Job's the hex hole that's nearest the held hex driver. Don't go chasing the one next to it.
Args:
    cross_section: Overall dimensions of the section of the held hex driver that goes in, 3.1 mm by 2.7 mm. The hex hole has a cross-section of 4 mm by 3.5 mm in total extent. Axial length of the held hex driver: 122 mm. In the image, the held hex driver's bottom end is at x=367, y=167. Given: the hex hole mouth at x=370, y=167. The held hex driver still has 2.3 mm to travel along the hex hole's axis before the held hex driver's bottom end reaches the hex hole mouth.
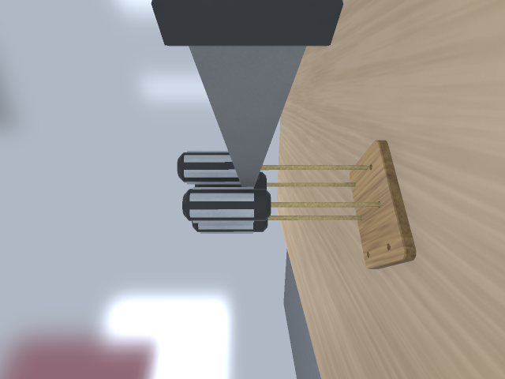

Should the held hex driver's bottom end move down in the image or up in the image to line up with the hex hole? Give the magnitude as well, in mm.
0.0 mm
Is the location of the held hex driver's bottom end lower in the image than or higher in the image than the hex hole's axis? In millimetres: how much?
0.0 mm
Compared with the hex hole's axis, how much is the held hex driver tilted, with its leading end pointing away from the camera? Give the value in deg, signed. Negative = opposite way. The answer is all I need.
0
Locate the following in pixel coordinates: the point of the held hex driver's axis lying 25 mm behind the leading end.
x=329, y=167
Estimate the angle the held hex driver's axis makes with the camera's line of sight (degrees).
65
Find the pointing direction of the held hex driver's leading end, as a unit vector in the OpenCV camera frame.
[1.00, 0.00, 0.00]
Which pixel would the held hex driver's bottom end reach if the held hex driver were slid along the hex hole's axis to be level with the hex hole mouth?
x=370, y=167
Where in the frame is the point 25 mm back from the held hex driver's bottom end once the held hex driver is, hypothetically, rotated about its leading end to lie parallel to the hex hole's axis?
x=329, y=167
